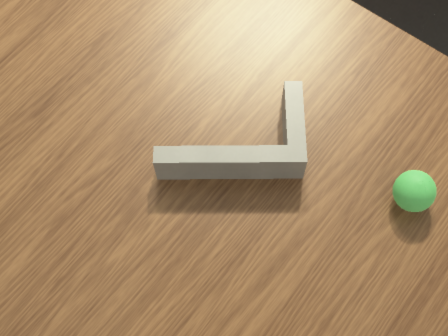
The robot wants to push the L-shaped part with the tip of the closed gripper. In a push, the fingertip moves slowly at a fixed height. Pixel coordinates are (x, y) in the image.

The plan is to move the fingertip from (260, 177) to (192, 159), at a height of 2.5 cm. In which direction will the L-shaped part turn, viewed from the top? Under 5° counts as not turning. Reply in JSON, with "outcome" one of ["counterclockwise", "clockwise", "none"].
{"outcome": "clockwise"}
